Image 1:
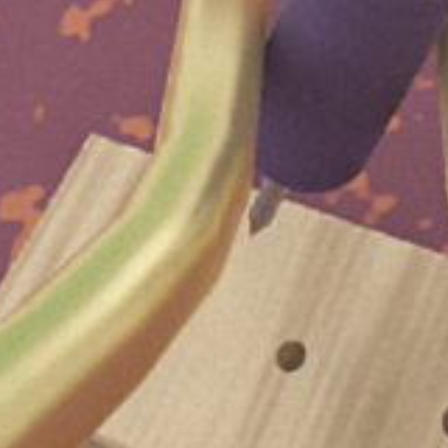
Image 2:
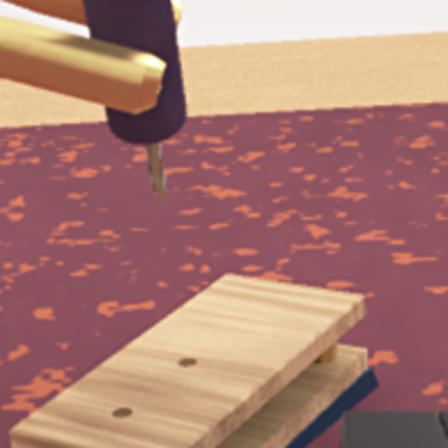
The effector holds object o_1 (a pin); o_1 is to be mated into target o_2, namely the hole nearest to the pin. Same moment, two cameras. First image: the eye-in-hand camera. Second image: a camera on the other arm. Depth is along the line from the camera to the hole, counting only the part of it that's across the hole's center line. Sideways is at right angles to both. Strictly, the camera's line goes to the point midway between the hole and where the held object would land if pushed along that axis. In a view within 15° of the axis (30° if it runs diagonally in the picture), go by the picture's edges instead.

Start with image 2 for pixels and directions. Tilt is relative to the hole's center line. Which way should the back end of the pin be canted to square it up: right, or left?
It should be canted right.
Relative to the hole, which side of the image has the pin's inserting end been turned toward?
Right
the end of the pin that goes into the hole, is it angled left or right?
right
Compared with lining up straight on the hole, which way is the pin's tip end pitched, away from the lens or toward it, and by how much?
Away from the lens, 27.5°
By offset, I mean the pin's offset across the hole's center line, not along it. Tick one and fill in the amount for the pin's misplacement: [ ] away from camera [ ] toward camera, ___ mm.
Toward camera, 2.2 mm
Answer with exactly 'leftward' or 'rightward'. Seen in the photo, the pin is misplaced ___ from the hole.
leftward
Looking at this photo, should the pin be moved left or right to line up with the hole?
It should be moved right.
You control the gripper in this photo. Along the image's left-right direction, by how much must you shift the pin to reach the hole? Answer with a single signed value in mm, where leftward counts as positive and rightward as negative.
-1.2 mm
